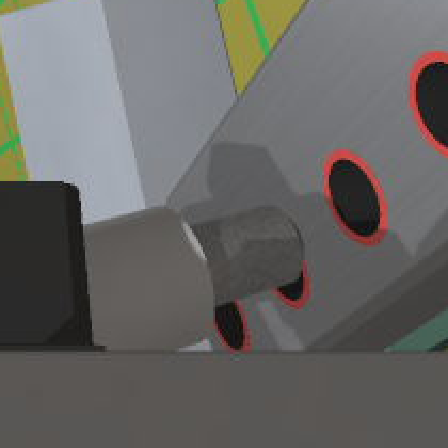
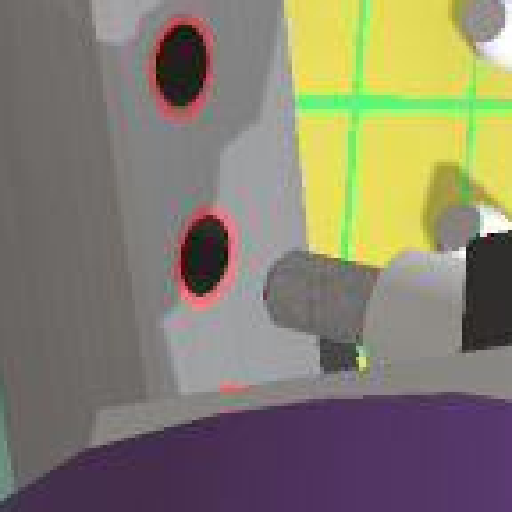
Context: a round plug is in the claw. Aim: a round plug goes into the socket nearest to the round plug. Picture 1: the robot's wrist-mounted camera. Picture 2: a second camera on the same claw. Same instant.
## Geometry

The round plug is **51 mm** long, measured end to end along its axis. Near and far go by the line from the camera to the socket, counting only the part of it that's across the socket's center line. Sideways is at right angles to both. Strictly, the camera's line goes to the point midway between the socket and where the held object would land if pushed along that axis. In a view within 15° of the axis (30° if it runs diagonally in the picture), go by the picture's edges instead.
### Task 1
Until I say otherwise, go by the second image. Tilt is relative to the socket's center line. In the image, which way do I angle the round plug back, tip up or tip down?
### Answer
Tip down
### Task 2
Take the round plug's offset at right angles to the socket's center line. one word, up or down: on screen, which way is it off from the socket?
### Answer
down
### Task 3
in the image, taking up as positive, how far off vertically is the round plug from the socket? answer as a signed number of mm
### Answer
-2.0 mm
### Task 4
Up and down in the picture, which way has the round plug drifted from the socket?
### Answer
Down
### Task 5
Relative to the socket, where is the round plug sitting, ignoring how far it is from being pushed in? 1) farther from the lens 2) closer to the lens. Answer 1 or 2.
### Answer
2
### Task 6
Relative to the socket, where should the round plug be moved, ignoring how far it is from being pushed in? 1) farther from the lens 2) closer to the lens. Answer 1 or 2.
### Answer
1
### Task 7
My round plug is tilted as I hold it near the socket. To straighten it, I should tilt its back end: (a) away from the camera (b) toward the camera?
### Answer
b
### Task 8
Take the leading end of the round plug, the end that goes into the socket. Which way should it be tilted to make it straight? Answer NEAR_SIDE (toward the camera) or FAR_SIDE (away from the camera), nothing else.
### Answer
FAR_SIDE
